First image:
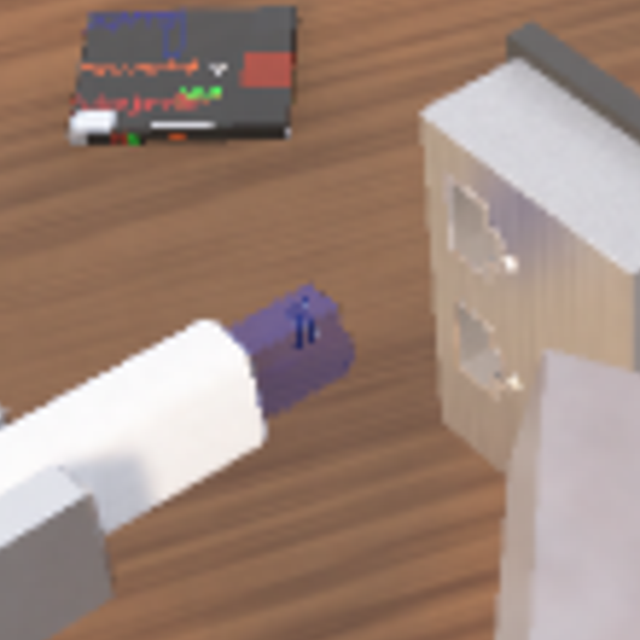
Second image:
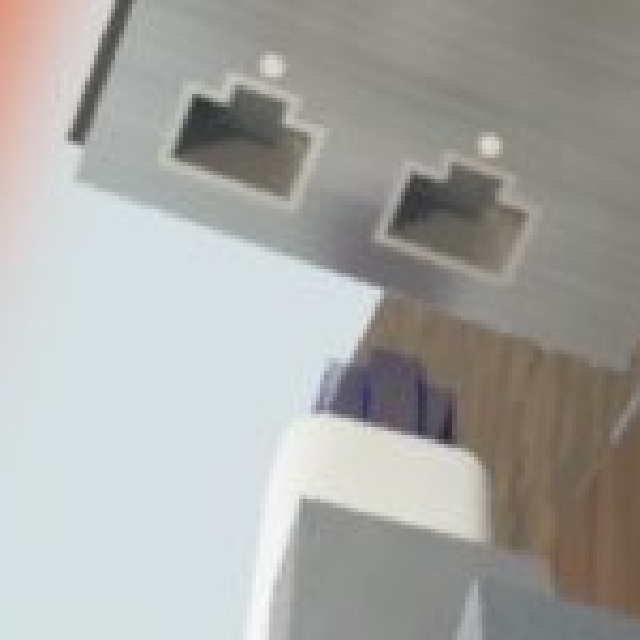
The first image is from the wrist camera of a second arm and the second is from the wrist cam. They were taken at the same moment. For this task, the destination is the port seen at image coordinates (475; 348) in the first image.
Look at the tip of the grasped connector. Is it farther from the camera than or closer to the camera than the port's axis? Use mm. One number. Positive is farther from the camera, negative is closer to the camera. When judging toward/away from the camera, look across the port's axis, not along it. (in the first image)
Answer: 7.4

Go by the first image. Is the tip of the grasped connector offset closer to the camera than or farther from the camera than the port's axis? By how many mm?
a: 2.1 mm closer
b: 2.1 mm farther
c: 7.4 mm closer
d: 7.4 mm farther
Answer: d

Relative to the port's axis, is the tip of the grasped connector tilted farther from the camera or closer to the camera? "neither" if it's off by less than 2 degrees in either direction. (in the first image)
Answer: neither

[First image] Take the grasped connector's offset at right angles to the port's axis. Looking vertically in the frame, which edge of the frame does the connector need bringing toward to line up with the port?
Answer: The bottom edge

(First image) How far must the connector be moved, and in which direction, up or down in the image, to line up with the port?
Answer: 12.3 mm down

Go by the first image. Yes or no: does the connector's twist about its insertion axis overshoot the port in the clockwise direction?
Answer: No

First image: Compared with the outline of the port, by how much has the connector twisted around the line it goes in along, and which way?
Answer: Anticlockwise, 4.5°.
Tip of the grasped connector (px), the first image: [330, 327]
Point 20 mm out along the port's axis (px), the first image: [355, 422]
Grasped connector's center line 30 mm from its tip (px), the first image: [137, 436]
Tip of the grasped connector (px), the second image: [381, 405]
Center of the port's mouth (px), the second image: [457, 224]
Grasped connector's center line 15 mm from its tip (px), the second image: [378, 487]
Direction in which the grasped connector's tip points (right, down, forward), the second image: [0.01, -0.35, 0.94]
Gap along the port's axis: 13.1 mm
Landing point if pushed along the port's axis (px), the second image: [382, 345]
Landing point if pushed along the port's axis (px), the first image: [408, 281]
